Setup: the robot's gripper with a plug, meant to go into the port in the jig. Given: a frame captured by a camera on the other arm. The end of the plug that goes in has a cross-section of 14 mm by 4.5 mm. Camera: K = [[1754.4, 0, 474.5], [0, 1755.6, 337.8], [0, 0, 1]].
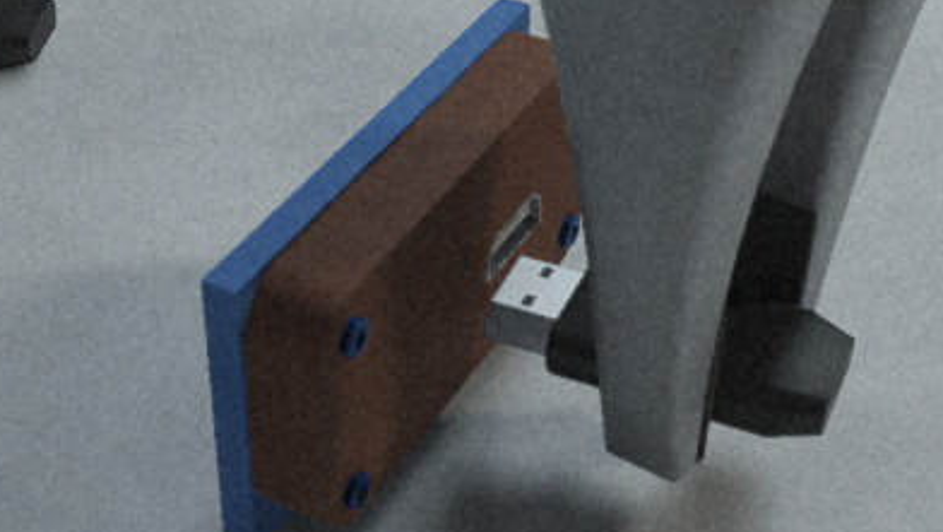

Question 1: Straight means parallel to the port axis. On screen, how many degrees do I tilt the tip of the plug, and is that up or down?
3°, up

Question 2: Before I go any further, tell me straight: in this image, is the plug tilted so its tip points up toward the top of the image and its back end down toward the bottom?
No

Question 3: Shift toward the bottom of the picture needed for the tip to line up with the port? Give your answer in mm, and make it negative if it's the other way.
-7.5

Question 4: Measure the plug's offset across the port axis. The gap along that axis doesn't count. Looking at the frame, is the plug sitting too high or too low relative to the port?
Too low

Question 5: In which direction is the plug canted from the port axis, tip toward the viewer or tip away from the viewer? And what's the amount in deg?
toward, 4 degrees

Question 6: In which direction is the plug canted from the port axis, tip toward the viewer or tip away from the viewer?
toward

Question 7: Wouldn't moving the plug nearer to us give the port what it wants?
No

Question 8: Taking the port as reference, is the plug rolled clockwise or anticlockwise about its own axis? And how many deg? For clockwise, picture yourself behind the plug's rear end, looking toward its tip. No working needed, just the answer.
0 degrees
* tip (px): [504, 291]
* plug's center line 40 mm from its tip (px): [817, 380]
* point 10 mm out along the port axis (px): [585, 255]
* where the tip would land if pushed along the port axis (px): [475, 281]
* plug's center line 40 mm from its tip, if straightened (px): [809, 396]
